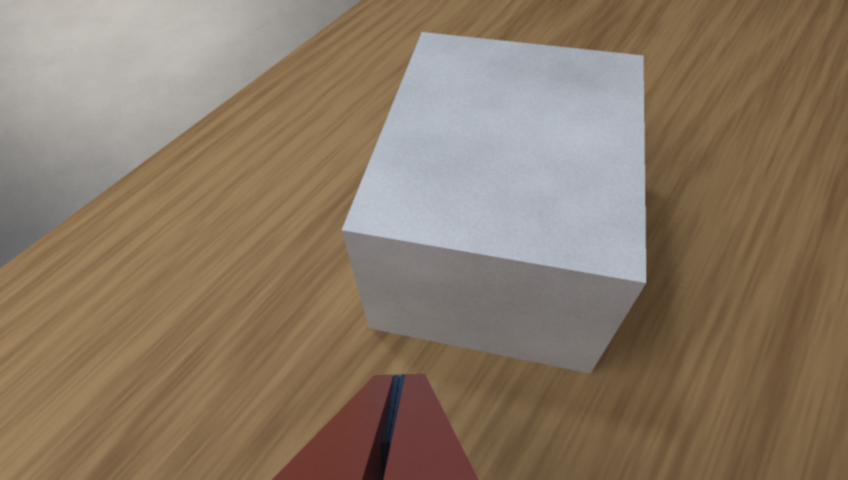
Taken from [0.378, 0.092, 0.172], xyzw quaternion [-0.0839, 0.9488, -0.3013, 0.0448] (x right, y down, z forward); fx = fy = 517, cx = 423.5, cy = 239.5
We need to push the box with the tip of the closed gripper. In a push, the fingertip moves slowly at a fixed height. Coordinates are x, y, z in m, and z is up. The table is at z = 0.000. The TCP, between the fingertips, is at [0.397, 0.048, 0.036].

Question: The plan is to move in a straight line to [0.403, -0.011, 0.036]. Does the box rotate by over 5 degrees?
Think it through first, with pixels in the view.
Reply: The push goes from [400, 390] to [420, 217].
In the view, it goes mostly up.
The center of mass is at [502, 195]. Projected to the push's height, it's at [504, 183].
The push's line passes left of the center of mass.
Pushing up, left of the center of mass, turns it clockwise.
Answer: Yes
